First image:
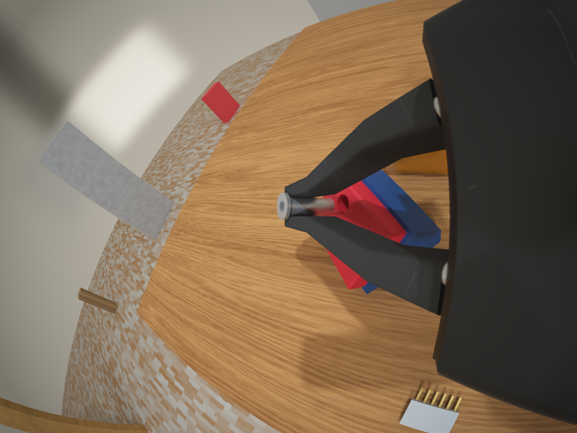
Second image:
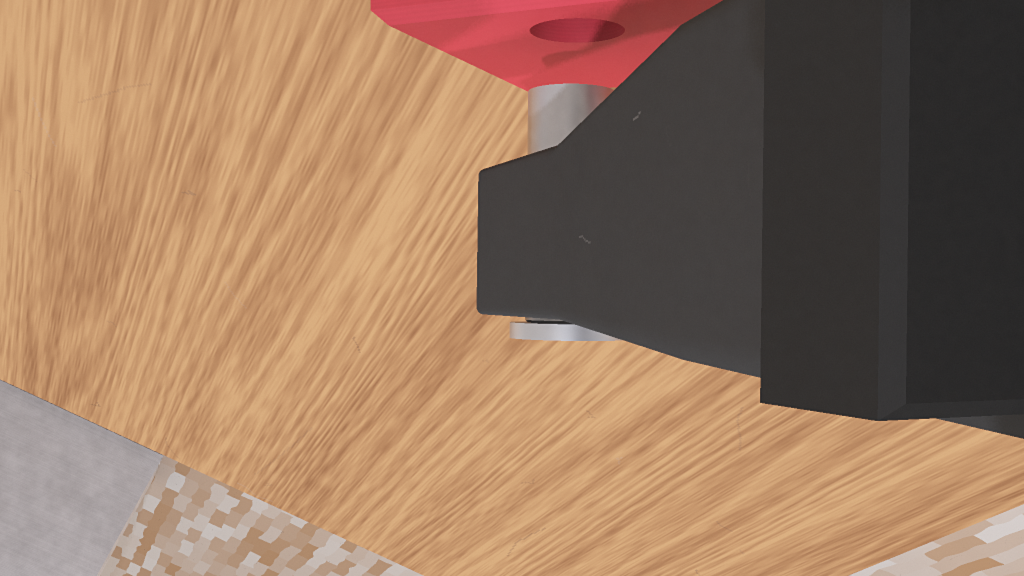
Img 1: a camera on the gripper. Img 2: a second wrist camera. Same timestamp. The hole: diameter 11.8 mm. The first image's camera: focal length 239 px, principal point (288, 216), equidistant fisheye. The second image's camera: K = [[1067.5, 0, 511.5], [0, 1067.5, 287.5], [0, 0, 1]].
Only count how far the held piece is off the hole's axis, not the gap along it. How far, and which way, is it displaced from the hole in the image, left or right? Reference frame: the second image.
0.6 mm left

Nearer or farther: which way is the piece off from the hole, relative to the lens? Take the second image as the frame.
Farther

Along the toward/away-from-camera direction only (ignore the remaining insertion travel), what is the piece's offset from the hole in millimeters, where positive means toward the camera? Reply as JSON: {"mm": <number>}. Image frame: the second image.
{"mm": -5.5}
